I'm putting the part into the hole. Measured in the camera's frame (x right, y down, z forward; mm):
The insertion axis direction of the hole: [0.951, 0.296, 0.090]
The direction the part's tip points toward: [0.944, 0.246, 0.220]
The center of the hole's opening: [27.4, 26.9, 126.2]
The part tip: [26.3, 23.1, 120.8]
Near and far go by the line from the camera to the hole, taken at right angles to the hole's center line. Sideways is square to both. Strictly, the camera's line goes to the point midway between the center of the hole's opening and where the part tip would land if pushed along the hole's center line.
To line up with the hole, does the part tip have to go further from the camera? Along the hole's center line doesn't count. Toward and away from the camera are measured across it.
Yes
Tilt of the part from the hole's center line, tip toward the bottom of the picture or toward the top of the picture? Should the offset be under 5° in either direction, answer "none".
none
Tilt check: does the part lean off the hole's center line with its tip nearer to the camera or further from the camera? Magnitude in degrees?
7° further
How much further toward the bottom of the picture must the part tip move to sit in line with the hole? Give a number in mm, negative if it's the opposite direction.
2.6
